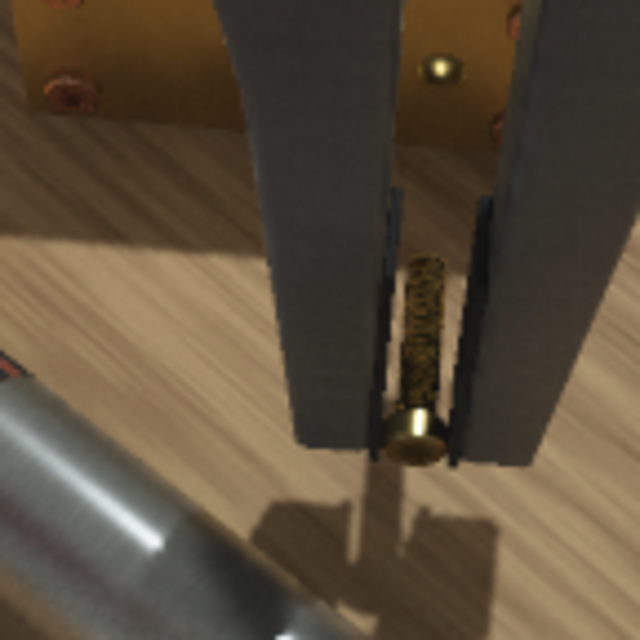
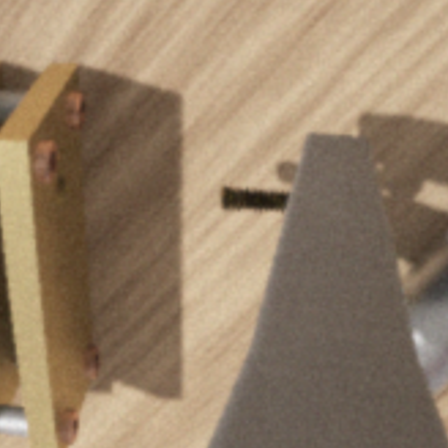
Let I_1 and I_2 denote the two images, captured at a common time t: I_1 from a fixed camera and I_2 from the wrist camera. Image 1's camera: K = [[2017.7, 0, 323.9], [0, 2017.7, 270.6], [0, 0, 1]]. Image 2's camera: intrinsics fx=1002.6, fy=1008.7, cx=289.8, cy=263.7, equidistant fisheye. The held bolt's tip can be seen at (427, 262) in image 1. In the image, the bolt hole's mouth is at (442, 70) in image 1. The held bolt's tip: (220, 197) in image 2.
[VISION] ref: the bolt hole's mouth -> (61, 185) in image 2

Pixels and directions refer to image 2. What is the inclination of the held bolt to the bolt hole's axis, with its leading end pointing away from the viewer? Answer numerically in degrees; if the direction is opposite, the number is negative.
-0.3
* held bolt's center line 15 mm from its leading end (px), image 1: (417, 397)
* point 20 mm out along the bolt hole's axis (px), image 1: (430, 229)
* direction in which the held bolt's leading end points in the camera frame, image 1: [0.09, -0.84, 0.54]
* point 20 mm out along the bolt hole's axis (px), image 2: (192, 194)
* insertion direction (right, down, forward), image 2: [-1.00, -0.07, 0.02]
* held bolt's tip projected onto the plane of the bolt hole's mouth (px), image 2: (60, 186)
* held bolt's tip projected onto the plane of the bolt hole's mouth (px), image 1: (442, 68)
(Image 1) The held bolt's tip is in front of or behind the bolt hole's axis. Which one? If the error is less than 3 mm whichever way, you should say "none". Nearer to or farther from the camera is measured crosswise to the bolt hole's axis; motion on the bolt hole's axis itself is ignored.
none
